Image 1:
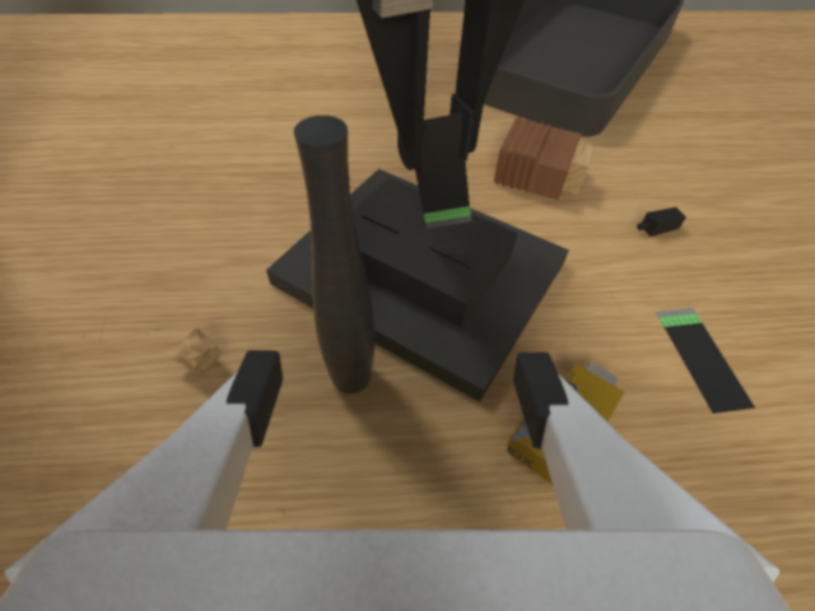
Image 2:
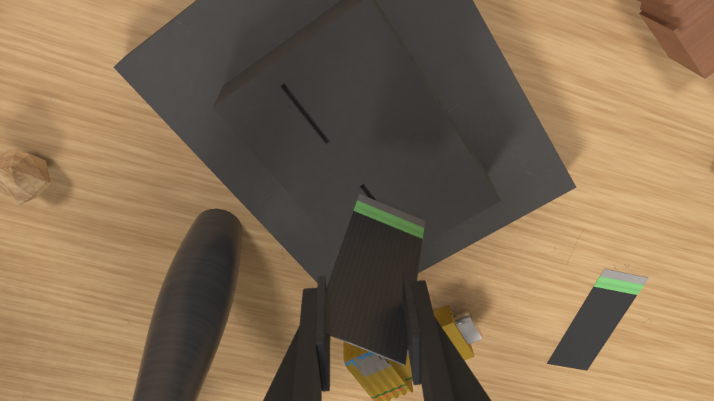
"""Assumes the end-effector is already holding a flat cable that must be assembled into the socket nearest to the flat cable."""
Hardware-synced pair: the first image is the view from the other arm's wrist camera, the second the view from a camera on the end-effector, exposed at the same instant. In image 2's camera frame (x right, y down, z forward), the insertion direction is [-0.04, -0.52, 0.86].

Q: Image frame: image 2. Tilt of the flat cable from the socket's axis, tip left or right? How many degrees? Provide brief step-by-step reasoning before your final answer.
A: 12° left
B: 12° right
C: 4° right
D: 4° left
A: Tip at (392, 208)
50 mm back along its center line: (366, 316)
If it were straight, that would be at (411, 321)
The difference has a component of 43.4 px left
At about 4.31 px/mm, that's 43.4 / 4.31 = 10.1 mm
Its rear end leans asin(10.1 / 50) = 12° that way, so its tip points right
So: B

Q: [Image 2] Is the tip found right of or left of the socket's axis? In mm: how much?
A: 3.7 mm right

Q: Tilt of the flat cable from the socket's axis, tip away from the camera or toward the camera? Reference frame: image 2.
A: away

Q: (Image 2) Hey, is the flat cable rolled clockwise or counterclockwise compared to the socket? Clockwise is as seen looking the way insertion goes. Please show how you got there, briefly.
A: Across its tip, its midline runs from (360, 195) to (423, 221)
Matched to the socket, that would run from (373, 181) to (410, 233)
So it's rolled about 35° counterclockwise
So: counterclockwise

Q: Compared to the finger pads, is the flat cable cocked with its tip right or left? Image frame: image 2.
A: right

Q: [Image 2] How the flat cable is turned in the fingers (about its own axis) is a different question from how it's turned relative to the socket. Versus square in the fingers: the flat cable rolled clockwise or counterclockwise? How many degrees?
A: 24° clockwise

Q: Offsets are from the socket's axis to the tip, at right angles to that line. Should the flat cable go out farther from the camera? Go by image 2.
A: Yes

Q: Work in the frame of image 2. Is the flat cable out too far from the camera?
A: No
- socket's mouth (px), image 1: (450, 257)
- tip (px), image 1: (448, 224)
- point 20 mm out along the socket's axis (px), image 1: (454, 227)
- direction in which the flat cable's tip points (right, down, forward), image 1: [0.17, 0.55, 0.81]
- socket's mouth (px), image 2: (380, 209)
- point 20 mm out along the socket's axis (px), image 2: (385, 244)
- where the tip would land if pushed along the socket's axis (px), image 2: (388, 186)
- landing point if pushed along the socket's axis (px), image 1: (446, 244)

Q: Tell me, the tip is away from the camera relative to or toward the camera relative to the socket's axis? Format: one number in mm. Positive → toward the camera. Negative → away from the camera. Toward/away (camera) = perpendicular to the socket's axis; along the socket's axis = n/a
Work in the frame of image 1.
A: -8.8
